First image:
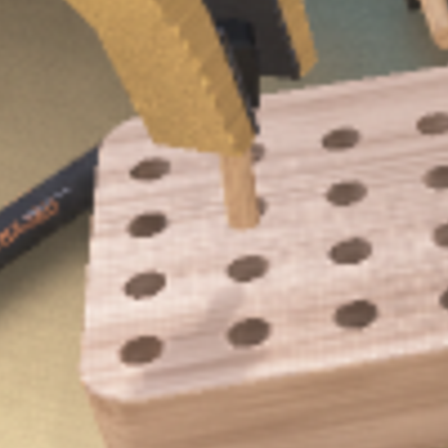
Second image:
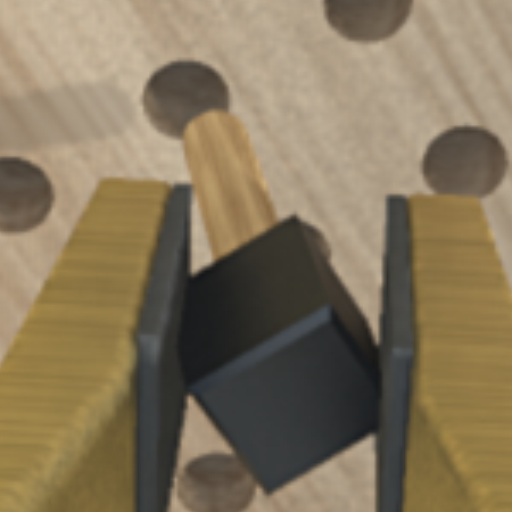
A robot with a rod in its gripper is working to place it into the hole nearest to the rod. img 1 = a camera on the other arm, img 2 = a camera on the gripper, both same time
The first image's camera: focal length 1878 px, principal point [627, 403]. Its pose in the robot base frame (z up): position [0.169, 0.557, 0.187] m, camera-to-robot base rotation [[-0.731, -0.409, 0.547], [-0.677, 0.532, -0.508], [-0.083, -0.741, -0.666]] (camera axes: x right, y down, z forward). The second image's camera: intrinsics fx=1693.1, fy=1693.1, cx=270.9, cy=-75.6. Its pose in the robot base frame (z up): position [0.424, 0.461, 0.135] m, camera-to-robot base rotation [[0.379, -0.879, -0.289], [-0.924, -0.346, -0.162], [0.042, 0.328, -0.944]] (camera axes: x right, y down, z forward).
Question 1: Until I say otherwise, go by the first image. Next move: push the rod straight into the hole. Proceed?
Not yet. Swing the rod's back end 7° left and 5° closer to the camera, pivoting on its leading end. Move the rod 1.2 mm left and 1.7 mm closer to the camera. Then guide it straight in.
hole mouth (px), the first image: [248, 268]
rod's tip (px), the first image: [243, 222]
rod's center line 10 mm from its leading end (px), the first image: [236, 162]
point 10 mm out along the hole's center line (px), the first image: [233, 214]
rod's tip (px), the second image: [215, 140]
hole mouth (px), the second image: [186, 100]
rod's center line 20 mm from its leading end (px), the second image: [265, 299]
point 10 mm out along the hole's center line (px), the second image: [185, 161]
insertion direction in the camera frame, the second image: [-0.04, -0.33, 0.94]
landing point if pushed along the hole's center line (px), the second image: [214, 98]
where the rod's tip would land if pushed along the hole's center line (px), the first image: [254, 260]
